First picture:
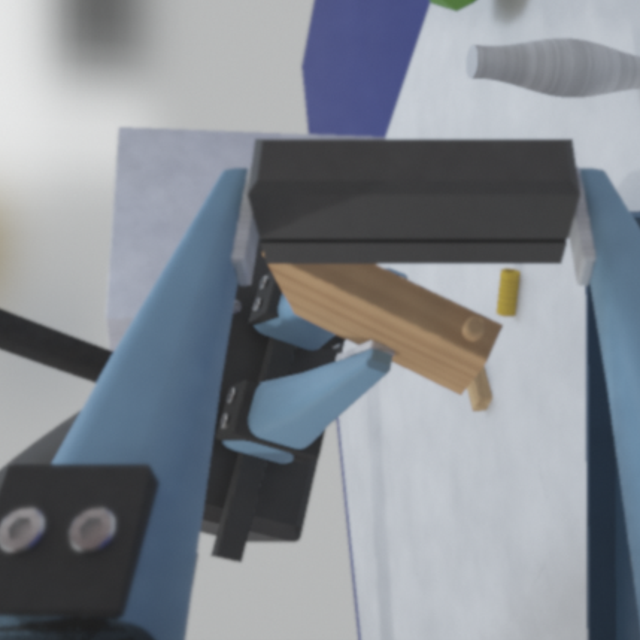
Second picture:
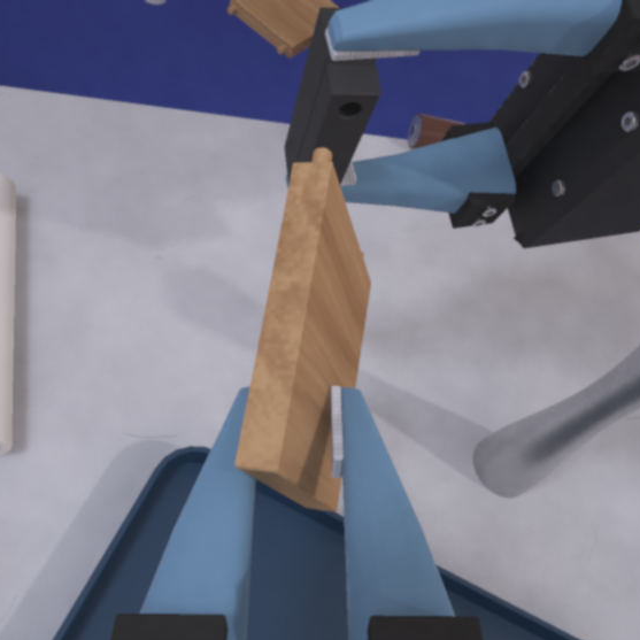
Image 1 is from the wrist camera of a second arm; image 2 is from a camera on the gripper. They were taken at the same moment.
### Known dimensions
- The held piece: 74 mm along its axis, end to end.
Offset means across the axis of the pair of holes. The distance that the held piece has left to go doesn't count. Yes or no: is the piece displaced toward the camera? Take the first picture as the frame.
No
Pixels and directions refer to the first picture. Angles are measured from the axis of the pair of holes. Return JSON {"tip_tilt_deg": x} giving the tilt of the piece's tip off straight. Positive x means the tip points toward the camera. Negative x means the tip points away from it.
{"tip_tilt_deg": 16}
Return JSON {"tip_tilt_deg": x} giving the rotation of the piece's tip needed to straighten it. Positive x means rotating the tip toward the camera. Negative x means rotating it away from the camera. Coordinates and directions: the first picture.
{"tip_tilt_deg": -16}
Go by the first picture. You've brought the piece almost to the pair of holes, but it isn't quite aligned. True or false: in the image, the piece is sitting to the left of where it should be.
True
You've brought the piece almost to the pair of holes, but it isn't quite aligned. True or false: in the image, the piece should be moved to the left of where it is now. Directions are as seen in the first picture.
False
